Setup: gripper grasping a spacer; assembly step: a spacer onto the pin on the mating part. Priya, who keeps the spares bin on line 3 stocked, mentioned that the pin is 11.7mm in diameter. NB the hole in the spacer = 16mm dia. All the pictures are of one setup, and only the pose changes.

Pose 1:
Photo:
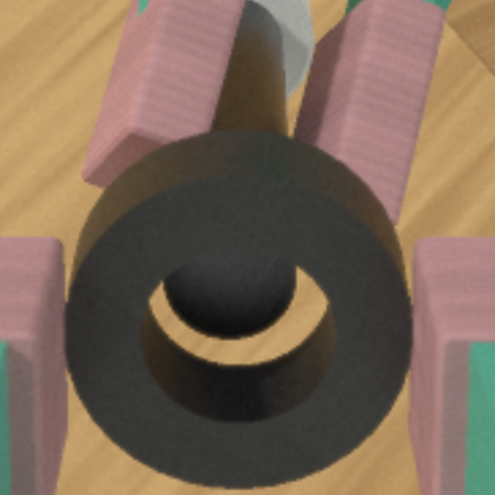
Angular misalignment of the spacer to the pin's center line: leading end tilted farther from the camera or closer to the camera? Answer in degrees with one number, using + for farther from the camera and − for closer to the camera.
0

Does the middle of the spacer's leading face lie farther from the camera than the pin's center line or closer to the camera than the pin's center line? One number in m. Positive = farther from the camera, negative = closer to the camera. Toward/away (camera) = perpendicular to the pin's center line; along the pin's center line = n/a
-0.0006
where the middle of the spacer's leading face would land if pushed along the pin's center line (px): (238,273)

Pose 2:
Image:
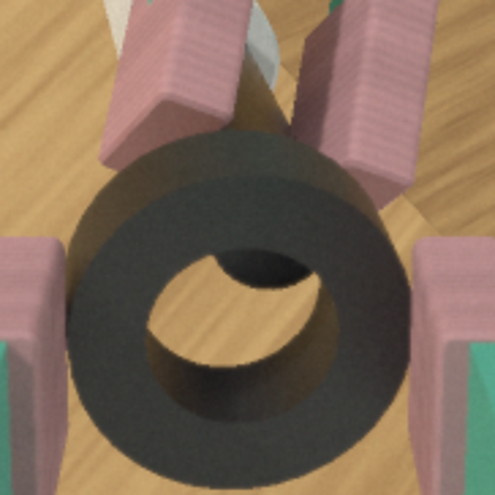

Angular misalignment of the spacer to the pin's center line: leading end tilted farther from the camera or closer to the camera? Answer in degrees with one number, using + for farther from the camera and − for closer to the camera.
-5
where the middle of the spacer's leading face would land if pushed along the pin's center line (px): (216,248)
